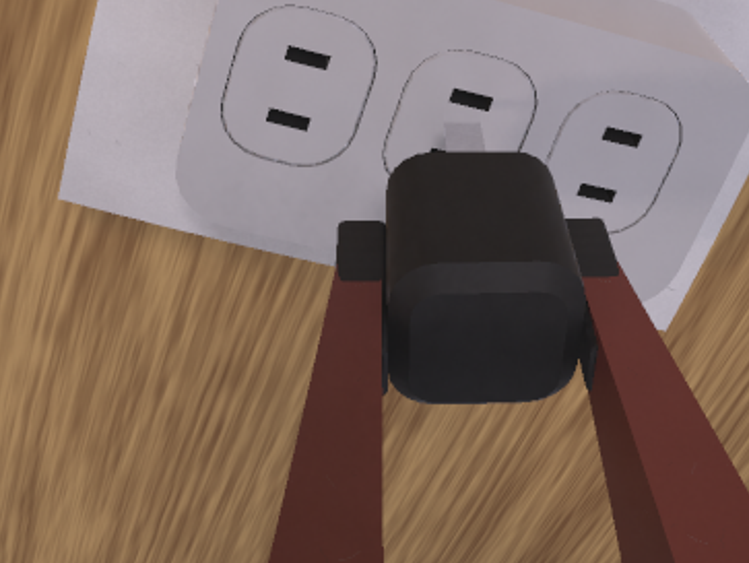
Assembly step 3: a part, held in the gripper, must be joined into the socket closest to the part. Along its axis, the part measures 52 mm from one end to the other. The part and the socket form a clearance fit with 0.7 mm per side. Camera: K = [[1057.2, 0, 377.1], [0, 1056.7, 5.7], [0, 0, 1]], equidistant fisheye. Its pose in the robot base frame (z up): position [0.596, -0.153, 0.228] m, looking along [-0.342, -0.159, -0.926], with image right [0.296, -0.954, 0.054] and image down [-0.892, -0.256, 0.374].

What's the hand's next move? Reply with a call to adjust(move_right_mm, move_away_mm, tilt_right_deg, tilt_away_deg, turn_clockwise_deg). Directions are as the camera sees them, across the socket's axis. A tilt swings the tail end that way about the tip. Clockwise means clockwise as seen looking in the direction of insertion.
adjust(1.1, -0.2, 3, 2, 17)

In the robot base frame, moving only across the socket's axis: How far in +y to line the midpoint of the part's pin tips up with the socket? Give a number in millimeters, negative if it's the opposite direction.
-1

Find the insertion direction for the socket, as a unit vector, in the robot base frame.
[0.00, 0.00, -1.00]

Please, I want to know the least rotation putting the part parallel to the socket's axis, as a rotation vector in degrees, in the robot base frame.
[3, 0, 0]

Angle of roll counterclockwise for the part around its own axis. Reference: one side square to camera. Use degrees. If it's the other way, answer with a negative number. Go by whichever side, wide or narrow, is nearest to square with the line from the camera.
-9

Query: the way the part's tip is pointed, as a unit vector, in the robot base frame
[0.00, -0.06, -1.00]

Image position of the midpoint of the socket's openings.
(459, 129)

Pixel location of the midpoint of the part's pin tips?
(460, 158)

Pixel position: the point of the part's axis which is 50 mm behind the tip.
(485, 339)

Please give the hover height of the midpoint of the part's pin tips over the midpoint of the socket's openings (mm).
9 mm

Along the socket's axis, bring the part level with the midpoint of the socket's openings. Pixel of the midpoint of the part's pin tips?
(453, 132)

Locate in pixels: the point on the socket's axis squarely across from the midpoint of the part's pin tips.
(466, 155)
